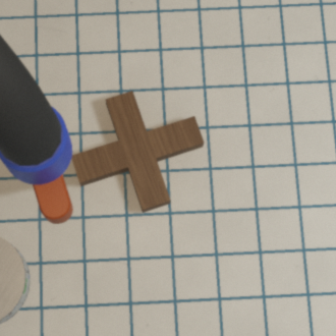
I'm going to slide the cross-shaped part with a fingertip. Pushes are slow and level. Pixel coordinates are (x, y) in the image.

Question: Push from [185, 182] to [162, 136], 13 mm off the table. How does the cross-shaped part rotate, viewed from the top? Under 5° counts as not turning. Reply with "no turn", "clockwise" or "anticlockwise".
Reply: anticlockwise
